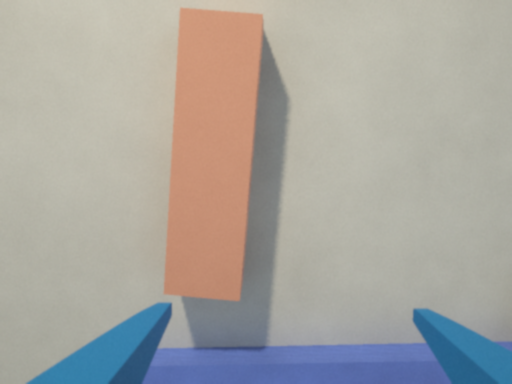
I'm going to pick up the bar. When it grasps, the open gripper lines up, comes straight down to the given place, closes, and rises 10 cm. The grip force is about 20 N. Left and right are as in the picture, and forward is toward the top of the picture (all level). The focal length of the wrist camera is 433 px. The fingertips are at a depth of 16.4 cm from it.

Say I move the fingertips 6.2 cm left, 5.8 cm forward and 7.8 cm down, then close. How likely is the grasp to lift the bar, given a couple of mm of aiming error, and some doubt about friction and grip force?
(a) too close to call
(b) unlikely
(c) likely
a
